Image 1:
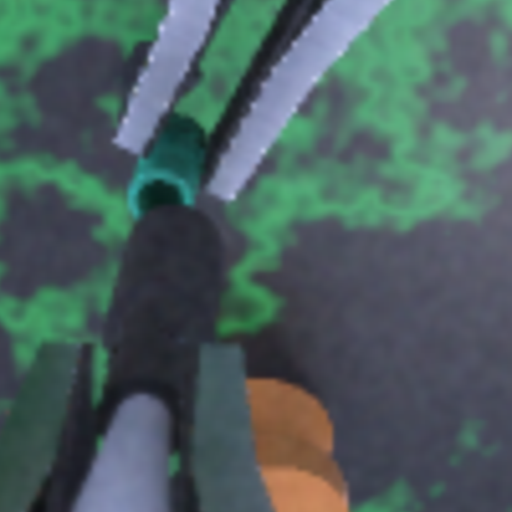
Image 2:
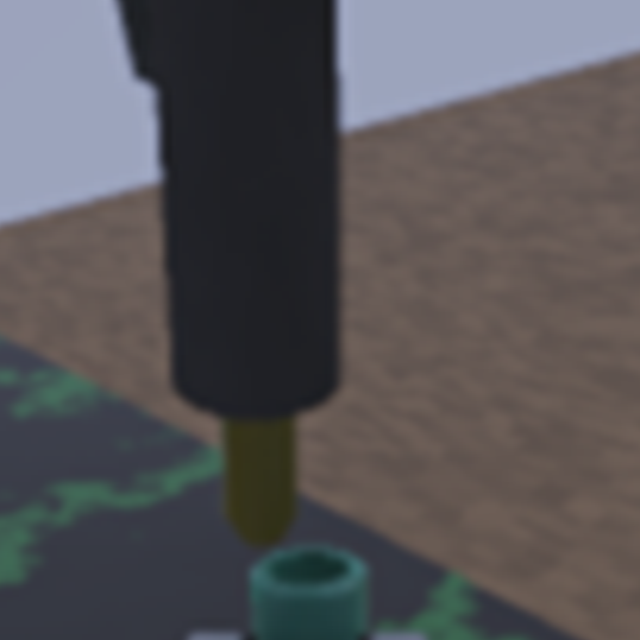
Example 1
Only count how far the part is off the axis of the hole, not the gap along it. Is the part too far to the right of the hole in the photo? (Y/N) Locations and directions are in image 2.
N

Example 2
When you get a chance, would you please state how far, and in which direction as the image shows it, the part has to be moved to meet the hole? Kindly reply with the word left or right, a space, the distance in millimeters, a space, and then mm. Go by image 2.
right 3.8 mm

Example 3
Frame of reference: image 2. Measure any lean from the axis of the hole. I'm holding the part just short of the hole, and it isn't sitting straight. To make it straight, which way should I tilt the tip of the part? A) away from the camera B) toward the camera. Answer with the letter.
B

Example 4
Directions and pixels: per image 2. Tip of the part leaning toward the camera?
No

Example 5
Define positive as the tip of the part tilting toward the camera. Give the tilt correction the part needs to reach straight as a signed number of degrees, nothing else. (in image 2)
10.1
